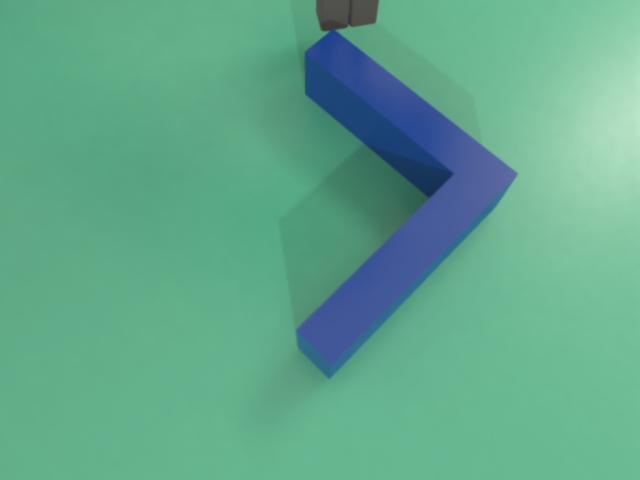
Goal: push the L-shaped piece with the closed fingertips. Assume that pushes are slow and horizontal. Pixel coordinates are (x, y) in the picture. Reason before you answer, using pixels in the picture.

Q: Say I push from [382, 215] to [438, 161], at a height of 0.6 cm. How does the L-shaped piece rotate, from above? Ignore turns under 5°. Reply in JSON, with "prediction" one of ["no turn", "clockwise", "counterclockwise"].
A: Center of mass: [397, 194]
The line of the push goes through the center of mass.
That leaves almost no lever to turn it.
Answer: {"prediction": "no turn"}
